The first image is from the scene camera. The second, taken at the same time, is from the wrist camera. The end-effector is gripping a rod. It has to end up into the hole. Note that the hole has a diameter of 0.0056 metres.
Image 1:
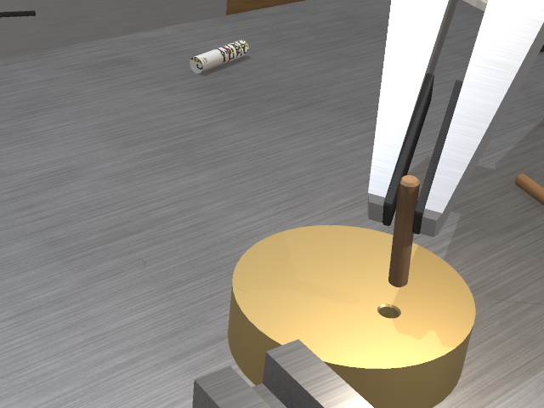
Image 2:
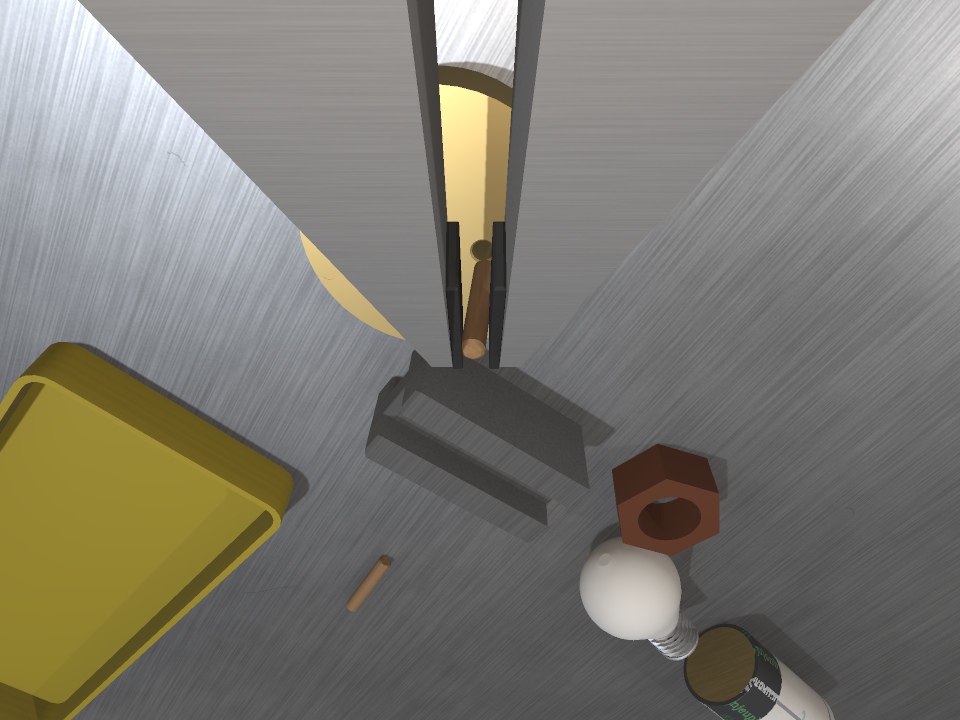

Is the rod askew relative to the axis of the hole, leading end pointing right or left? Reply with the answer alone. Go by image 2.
Right
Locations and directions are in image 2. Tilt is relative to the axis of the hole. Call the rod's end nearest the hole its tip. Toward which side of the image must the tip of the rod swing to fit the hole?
Left
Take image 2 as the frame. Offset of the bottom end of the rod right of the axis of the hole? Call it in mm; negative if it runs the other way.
0.8
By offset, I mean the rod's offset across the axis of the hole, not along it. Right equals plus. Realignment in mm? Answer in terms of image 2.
-0.8 mm
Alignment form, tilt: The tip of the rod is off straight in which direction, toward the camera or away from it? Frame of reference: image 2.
The tip is off straight by 4° toward the camera.
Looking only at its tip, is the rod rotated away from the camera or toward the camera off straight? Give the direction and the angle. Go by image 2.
Toward the camera, 4°
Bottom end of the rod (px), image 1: [397, 282]
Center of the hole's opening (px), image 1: [389, 311]
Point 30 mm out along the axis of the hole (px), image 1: [406, 217]
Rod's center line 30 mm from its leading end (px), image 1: [408, 188]
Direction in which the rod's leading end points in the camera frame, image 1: [-0.02, 0.84, 0.54]
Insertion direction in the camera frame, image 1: [-0.09, 0.86, 0.50]
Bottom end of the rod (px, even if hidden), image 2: [485, 267]
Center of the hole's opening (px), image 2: [482, 251]
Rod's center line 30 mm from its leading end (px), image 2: [473, 342]
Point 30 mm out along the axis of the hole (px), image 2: [478, 312]
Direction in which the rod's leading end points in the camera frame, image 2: [0.09, -0.63, 0.77]
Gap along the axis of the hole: 9.5 mm
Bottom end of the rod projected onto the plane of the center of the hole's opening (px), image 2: [486, 250]
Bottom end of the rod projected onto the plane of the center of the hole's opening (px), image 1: [392, 311]
